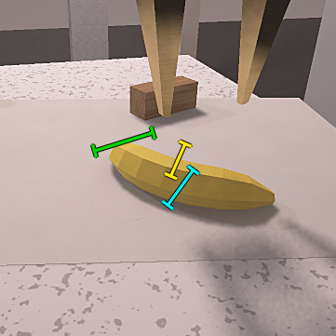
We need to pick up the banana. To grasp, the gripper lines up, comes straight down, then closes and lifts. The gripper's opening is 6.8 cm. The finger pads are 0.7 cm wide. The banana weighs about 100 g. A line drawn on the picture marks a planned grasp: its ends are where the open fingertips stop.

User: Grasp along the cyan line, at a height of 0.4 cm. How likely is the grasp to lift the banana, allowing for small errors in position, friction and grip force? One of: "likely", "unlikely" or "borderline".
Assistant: likely
